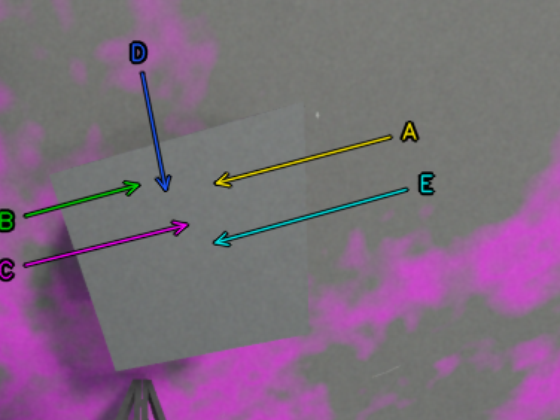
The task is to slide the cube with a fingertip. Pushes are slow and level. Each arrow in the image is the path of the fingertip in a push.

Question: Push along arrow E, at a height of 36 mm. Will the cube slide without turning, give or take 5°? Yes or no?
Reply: Yes

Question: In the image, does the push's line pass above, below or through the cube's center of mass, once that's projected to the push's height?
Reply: Through it

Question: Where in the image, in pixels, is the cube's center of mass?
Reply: (182, 236)

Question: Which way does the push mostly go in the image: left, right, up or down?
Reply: left

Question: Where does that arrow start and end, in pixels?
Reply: From (406, 189) to (215, 242)
